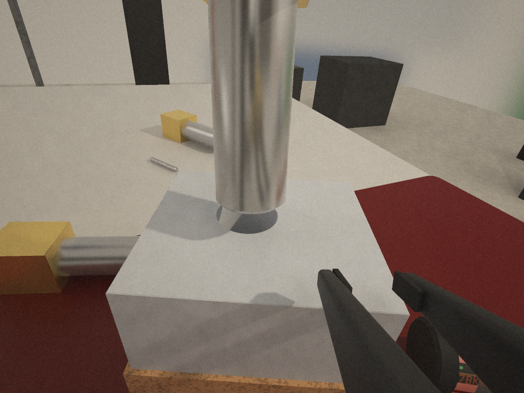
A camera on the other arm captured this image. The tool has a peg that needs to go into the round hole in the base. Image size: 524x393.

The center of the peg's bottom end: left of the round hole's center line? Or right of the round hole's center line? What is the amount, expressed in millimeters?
1 mm right

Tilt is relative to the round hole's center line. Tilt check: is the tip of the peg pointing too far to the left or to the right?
right

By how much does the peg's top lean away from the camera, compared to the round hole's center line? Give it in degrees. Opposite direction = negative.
9.4

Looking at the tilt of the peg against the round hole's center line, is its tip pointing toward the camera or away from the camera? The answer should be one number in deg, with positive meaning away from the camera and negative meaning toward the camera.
-9.4

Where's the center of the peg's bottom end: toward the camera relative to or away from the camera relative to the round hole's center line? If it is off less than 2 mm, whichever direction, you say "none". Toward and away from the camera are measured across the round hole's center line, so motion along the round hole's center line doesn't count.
toward

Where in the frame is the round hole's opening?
(247, 214)

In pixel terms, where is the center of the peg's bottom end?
(250, 200)

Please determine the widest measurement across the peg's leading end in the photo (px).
60

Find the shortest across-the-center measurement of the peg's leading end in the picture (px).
25

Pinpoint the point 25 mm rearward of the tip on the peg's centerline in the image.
(251, 144)

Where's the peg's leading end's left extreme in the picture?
(220, 200)

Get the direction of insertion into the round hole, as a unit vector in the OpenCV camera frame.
[-0.06, 0.84, 0.53]

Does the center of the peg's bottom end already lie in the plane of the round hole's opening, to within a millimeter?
no

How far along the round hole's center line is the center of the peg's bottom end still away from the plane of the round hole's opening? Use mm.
15 mm

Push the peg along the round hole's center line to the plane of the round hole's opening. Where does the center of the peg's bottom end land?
(249, 228)
